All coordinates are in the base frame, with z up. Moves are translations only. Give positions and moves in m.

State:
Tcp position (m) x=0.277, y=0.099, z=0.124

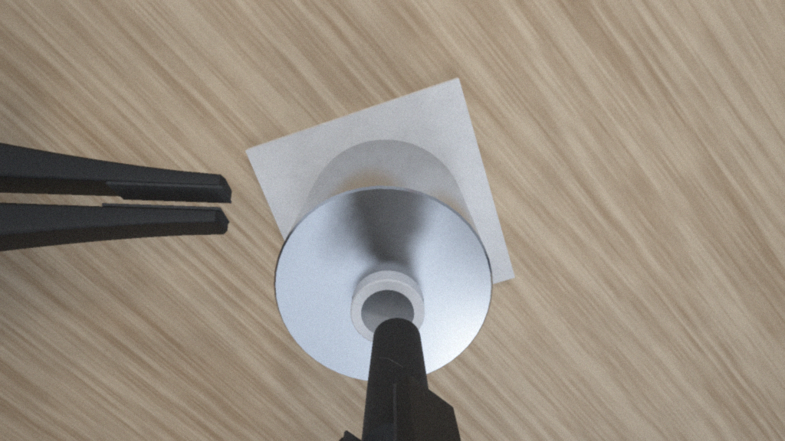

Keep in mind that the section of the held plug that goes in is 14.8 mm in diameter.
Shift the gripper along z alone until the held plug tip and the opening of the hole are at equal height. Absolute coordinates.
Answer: x=0.277, y=0.099, z=0.115
